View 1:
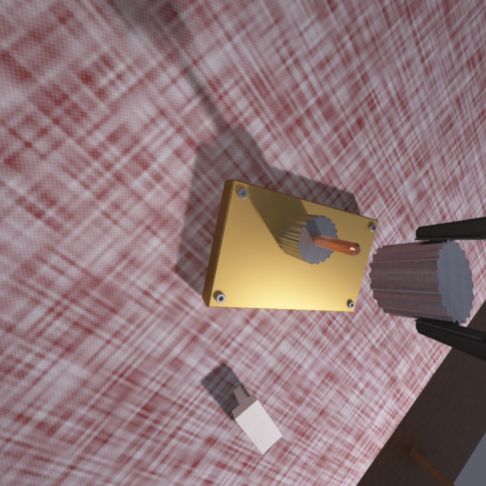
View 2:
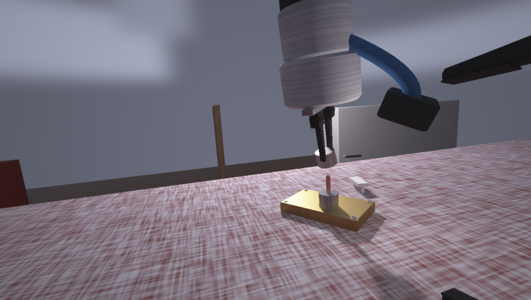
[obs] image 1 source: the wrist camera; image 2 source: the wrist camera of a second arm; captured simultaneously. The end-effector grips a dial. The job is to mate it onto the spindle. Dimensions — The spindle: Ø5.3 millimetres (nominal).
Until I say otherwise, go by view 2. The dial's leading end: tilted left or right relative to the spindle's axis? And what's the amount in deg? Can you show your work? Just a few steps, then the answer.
Leading end at (327, 163)
10 mm back along its center line: (325, 156)
If it were straight, that would be at (327, 155)
The difference has a component of 1.7 px left
At about 0.85 px/mm, that's 1.7 / 0.85 = 2.0 mm
Its rear end leans asin(2.0 / 10) = 12° that way, so its leading end points right
=> 12 degrees right
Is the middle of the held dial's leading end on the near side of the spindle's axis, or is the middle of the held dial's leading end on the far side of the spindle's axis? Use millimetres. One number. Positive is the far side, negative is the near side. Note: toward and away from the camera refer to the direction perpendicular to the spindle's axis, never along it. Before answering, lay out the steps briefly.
View 2: leading end at (327, 163), spindle at (328, 175)
View 1: leading end at (389, 279), spindle at (357, 250)
Let g be the gap along the axis, d the offset away from view 2's camera, and s the offset to the right in view 2
s ≈ -0.1 mm
In view 2 it looks 14.0 mm out along the axis: 0.96 g + 0.27 d = 14.0
In view 1 it looks 6.7 mm across the axis (down is positive): 0.88 d + 0.48 s = 6.7
Solving: g = 12.4 mm, d = 7.7 mm
=> +7.7
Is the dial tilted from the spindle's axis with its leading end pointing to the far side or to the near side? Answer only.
far side
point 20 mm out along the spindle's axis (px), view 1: (413, 264)
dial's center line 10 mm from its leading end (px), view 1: (424, 279)
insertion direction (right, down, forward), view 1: [-0.38, -0.19, 0.91]
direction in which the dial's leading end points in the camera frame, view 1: [-0.49, 0.12, 0.87]
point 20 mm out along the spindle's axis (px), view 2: (327, 159)
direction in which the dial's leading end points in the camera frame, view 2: [0.32, 0.89, 0.34]
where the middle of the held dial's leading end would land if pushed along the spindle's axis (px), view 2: (327, 173)
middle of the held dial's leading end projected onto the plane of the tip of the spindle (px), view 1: (359, 268)
